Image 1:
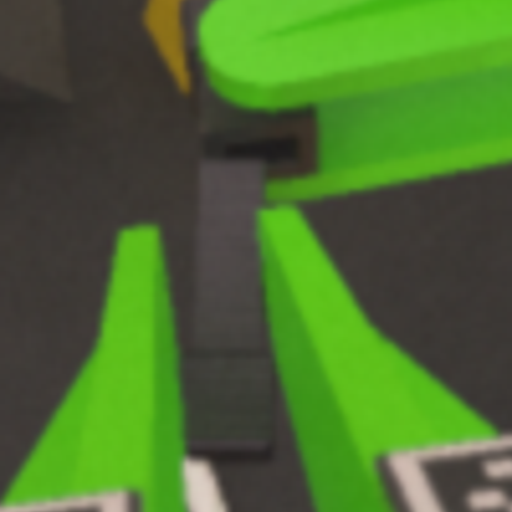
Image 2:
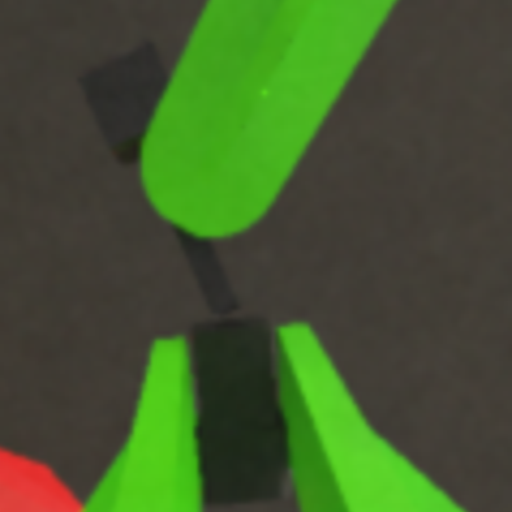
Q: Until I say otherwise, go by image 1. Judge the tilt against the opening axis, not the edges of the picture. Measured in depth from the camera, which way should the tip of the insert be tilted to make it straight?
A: Away from the camera
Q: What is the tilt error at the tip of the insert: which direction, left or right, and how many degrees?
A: Right, 8°
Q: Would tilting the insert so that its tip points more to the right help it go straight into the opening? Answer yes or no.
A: no
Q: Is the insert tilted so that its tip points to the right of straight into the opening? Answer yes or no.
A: yes
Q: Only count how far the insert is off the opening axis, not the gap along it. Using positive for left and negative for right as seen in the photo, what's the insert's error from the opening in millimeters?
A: +4.7 mm
